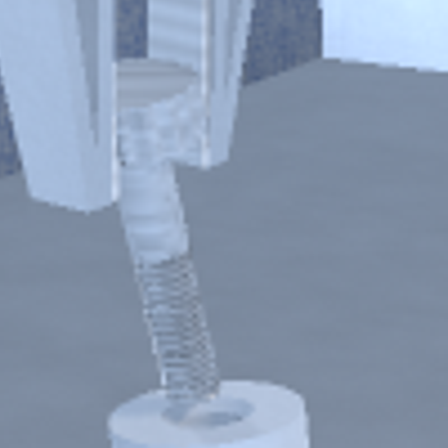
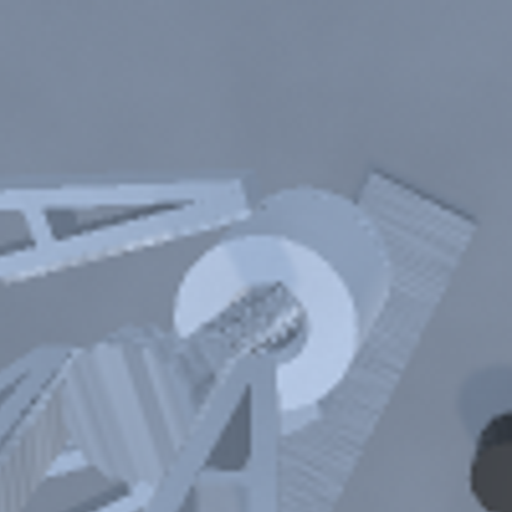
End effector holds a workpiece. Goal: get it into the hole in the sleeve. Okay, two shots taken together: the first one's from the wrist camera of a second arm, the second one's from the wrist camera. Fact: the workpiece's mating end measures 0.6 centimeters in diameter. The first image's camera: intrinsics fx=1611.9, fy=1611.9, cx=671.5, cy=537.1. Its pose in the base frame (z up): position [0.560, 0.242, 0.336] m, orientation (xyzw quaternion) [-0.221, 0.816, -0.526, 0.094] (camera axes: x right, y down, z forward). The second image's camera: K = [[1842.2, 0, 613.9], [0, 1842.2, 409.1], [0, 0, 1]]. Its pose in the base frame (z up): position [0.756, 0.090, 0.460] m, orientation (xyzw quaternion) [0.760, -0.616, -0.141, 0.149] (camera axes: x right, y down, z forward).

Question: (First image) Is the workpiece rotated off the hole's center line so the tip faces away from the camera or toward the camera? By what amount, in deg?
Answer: 11 deg away
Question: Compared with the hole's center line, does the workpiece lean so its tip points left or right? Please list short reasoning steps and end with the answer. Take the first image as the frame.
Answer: Tip at (194, 392)
30 mm back along its center line: (132, 127)
If it were straight, that would be at (157, 110)
The difference has a component of 26.6 px left
At about 10.55 px/mm, that's 26.6 / 10.55 = 2.5 mm
Its back end leans asin(2.5 / 30) = 5° that way, so its tip points right
So: right
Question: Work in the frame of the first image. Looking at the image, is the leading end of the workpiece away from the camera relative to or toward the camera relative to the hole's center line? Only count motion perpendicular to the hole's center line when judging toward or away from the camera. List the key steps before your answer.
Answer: The first image: tip at (194, 392), hole at (208, 412)
The second image: tip at (277, 306), hole at (265, 325)
Let g be the gap along the axis, d the offset away from the first image's camera, and s the offset to the right in the first image
s ≈ -1.2 mm
In the first image it looks 2.3 mm out along the axis: 0.94 g + 0.33 d = 2.3
In the second image it looks -2.4 mm out along the axis: 0.35 g - 0.89 d + 0.29 s = -2.4
Solving: g = 1.4 mm, d = 2.9 mm
So: away
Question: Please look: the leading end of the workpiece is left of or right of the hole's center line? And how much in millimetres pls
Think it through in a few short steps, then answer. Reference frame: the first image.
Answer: Tip at (194, 392), hole at (208, 412)
Gap along the axis ≈ 1.4 mm
Pushed straight in, it lands at (195, 404)
Its miss has a component of 11.2 px left
Scale that way ≈ 9.6 px/mm
Offset = 11.2 / 9.6 = 1.2 mm
So: 1.2 mm left
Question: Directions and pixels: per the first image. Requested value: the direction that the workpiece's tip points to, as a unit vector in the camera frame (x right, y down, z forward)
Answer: [0.03, 0.80, 0.59]
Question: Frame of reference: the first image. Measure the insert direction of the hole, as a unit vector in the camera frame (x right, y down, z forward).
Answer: [0.00, 0.91, 0.42]
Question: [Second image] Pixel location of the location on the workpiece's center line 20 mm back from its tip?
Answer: (196, 365)
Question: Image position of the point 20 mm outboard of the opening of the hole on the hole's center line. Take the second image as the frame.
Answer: (222, 380)
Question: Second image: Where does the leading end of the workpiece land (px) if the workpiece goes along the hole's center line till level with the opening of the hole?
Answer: (280, 303)
